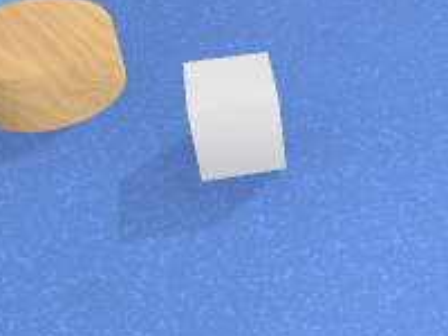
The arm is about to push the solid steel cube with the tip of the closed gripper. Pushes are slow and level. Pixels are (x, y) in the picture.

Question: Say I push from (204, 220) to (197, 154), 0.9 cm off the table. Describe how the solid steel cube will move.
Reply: It slides, and turns clockwise by about 15° (seen from above).
